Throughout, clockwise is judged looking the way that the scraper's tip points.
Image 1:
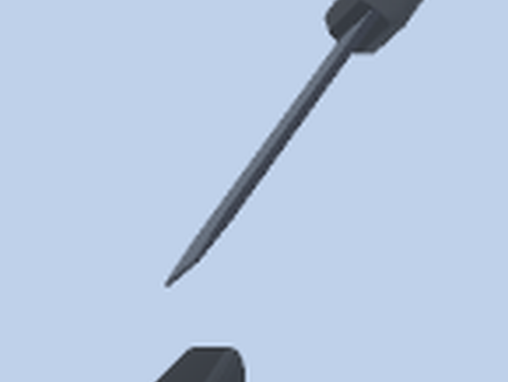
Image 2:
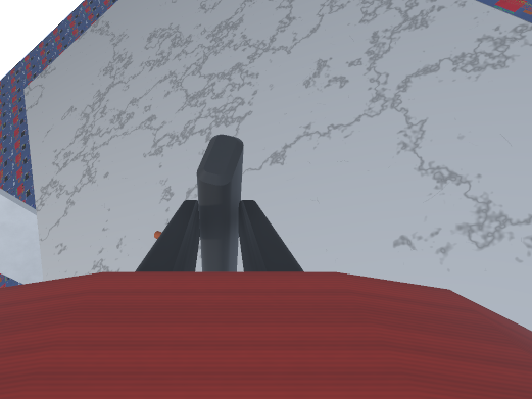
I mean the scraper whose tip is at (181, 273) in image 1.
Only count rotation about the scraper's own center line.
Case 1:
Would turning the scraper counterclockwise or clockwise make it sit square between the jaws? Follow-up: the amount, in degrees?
17 degrees counterclockwise
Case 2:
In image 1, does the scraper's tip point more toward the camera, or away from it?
toward
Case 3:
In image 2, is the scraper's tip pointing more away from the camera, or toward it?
away
